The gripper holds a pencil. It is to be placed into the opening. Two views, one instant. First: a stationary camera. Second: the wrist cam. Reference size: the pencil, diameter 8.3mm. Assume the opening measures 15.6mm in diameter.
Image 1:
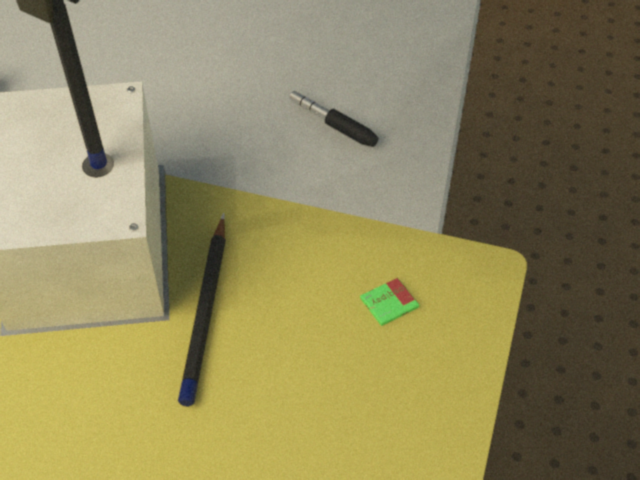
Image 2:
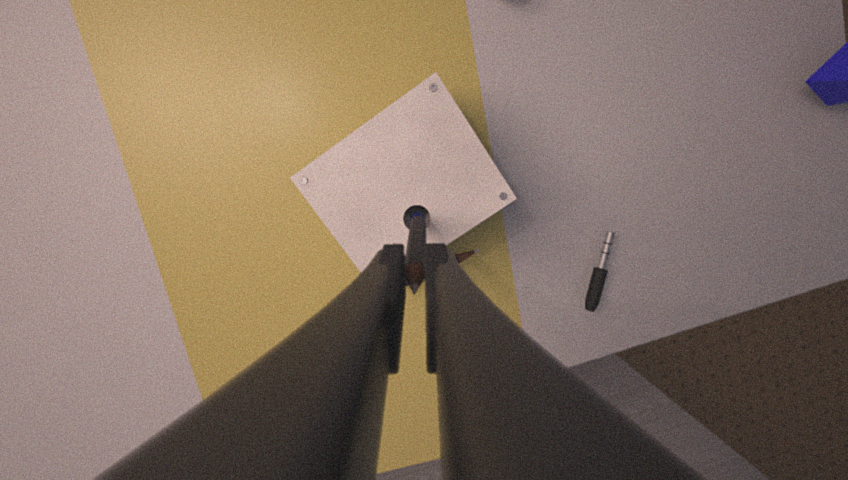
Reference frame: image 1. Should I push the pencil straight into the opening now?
Yes. It's lined up and straight, so push it straight in.
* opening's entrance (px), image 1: (97, 165)
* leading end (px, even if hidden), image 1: (99, 163)
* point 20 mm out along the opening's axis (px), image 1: (90, 138)
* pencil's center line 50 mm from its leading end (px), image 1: (79, 93)
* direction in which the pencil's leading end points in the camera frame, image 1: [0.00, 0.56, 0.83]
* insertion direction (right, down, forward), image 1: [-0.01, 0.56, 0.83]
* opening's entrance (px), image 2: (416, 218)
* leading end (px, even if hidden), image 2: (418, 218)
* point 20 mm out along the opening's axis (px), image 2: (416, 225)
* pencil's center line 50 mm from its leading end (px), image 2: (417, 237)
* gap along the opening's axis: 0 mm
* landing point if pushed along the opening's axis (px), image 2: (418, 218)
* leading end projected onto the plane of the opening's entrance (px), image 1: (99, 164)
